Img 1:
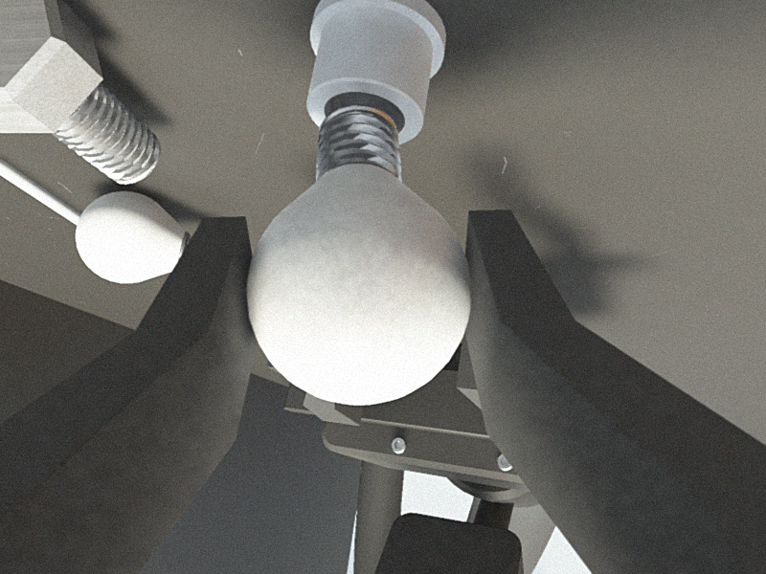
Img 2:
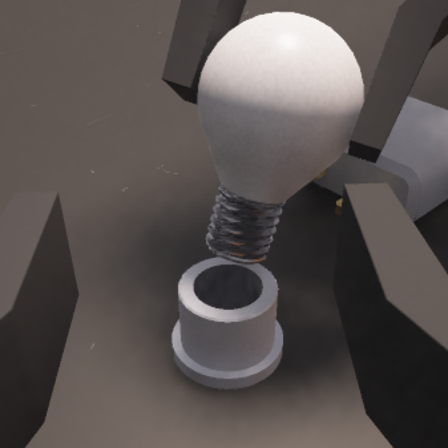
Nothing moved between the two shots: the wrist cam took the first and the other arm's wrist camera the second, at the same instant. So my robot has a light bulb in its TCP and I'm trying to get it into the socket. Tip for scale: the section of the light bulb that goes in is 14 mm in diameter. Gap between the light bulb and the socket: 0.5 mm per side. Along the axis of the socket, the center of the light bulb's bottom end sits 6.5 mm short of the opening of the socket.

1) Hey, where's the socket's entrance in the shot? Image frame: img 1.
(364, 117)
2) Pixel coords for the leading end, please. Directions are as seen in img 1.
(358, 134)
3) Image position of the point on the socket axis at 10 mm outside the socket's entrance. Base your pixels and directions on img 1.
(355, 165)
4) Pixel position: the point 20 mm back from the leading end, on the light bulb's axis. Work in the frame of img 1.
(359, 225)
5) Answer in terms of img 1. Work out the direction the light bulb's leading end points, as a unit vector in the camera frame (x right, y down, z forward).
[-0.03, -0.83, 0.55]
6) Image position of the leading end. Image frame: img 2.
(235, 249)
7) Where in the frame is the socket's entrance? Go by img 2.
(228, 285)
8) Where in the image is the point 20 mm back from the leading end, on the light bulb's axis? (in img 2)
(261, 161)
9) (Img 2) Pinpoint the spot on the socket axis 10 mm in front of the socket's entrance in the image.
(228, 248)
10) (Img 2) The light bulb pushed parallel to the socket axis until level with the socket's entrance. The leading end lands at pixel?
(235, 273)
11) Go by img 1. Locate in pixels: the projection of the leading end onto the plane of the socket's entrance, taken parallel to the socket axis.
(364, 102)
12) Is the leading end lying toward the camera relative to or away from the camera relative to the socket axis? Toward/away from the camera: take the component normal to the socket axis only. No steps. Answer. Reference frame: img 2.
away
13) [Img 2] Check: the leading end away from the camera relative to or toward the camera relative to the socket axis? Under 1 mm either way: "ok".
away
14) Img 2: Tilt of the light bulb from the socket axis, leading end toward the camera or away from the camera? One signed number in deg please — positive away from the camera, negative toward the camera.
-12
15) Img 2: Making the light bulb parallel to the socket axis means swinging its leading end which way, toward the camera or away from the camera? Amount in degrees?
12 degrees away
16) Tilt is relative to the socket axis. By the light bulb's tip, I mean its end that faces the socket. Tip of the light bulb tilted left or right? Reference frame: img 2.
Left
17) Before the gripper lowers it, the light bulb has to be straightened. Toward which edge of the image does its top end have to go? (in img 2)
Left
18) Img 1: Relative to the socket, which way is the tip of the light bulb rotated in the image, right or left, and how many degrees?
Left, 7 degrees
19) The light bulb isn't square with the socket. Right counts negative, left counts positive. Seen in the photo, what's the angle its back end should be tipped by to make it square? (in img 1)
7°
